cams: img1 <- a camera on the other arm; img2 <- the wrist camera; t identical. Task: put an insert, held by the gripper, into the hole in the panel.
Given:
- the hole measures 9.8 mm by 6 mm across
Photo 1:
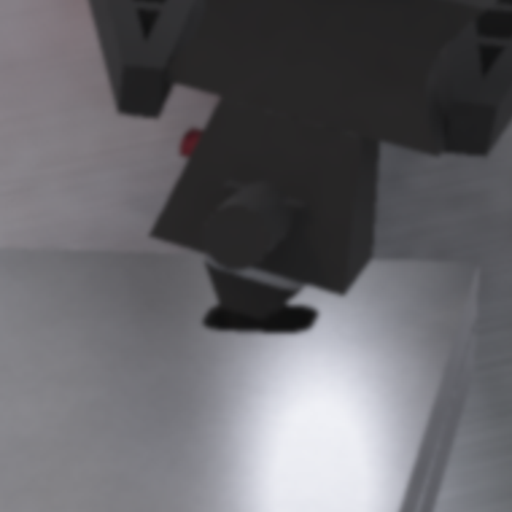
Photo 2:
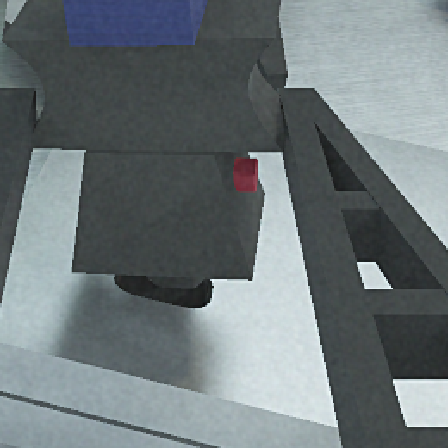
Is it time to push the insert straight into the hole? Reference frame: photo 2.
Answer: No. Tilt the insert's top 15.4° right and 7.1° farther from the camera, pivoting on its tip. Move the insert 1.4 mm left. Then push it straight in.
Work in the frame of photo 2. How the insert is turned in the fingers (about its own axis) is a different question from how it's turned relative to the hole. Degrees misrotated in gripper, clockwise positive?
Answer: +10.7°
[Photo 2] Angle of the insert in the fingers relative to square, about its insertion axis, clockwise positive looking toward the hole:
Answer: +10.7°
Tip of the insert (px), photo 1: (245,308)
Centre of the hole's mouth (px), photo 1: (260,317)
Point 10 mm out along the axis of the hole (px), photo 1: (257,217)
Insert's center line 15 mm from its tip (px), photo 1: (288,155)
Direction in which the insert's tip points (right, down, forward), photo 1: [-0.17, 0.86, 0.48]
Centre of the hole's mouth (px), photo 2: (164,281)
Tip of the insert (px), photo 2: (178,277)
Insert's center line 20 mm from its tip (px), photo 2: (156,120)
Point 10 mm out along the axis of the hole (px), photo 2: (180,202)
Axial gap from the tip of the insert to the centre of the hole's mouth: 0.9 mm
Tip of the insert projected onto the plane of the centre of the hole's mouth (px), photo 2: (176,284)
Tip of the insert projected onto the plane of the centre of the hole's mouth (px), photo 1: (245,317)
